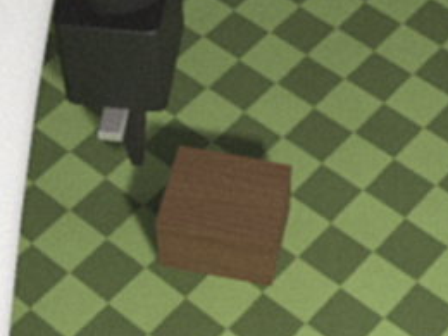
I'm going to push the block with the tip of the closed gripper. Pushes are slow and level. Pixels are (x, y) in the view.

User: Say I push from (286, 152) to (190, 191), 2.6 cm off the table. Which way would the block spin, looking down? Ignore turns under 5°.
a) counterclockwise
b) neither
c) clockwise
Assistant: a

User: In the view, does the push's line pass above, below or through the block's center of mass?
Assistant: Above it

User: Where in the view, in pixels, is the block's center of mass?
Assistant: (225, 215)

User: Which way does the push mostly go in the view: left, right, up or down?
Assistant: left
